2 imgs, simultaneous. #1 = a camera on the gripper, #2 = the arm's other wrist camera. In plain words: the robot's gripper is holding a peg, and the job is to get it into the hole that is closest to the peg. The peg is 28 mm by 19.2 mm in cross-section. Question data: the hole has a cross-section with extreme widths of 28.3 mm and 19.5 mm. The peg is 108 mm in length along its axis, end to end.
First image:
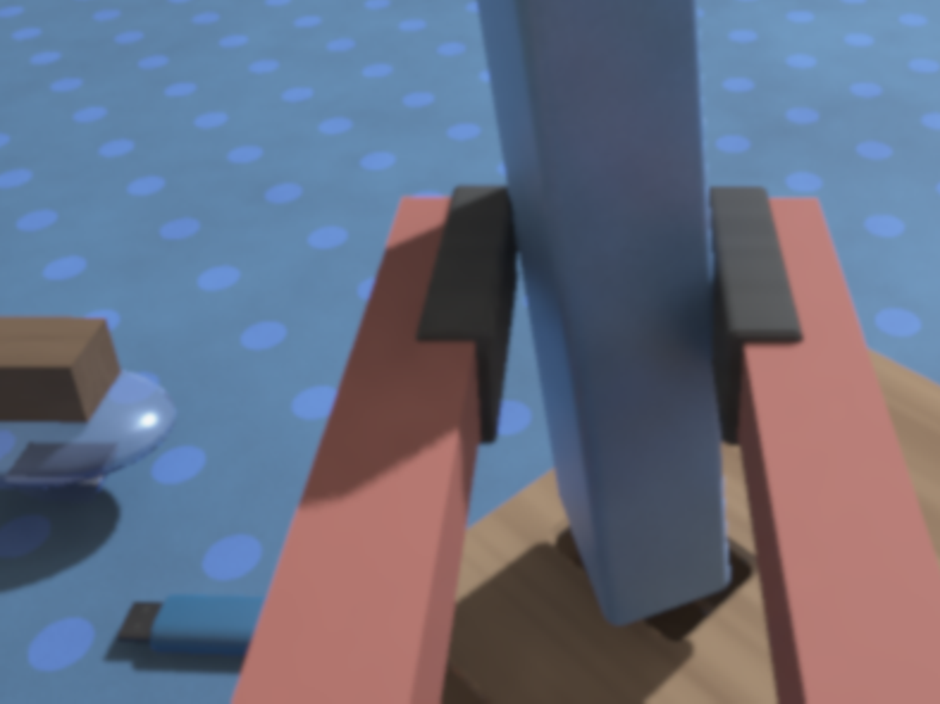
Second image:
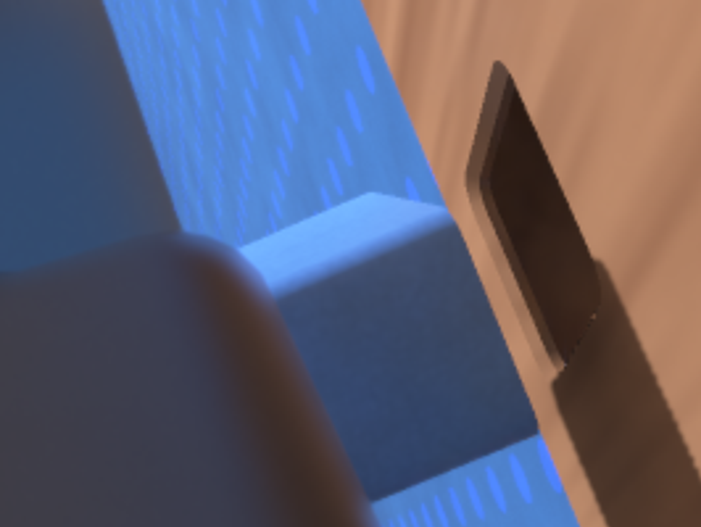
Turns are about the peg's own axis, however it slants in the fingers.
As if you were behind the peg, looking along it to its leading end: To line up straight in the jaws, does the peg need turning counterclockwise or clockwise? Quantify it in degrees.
Clockwise, 19°
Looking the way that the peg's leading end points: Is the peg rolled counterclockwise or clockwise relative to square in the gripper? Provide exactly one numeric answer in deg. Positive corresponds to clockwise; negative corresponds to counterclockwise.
-19
